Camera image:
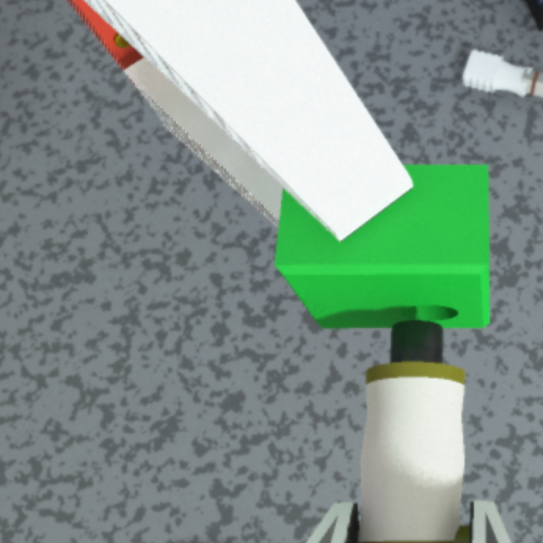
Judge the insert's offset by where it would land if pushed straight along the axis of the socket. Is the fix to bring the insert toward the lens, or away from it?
Away from the lens, 3 mm.
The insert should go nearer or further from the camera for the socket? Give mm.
Further, 3 mm.
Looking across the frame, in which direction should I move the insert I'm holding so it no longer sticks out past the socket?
To the right.
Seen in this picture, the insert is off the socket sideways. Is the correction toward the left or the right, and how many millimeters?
Toward the right, 2 mm
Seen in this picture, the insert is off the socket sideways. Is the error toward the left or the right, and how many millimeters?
Toward the left, 2 mm
